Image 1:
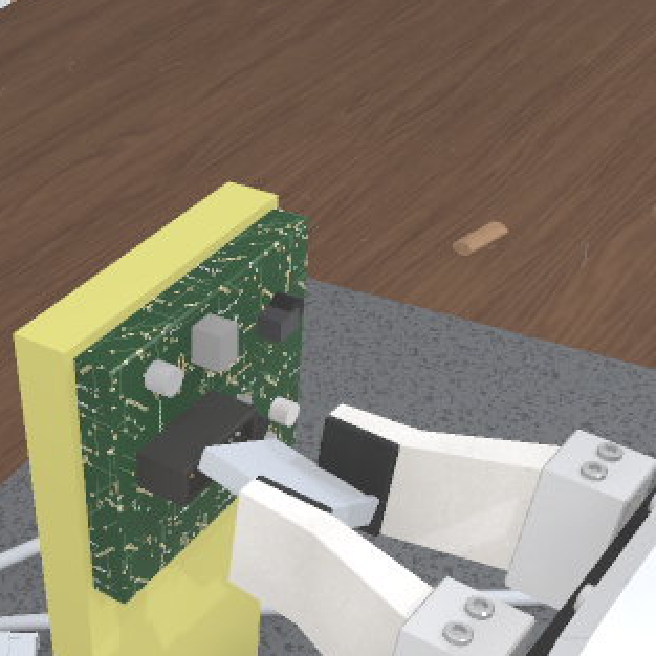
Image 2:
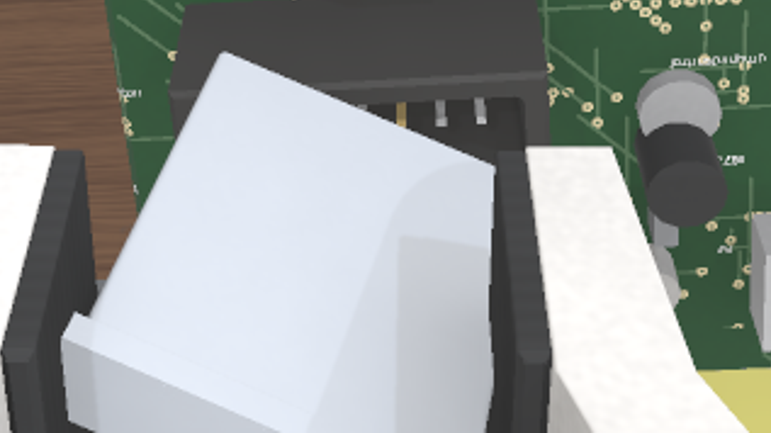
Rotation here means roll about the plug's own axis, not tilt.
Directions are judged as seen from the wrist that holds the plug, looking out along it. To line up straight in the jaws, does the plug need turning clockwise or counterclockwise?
Counterclockwise
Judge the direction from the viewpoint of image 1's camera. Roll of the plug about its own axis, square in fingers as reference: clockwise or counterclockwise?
Clockwise
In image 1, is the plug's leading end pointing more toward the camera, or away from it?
Away
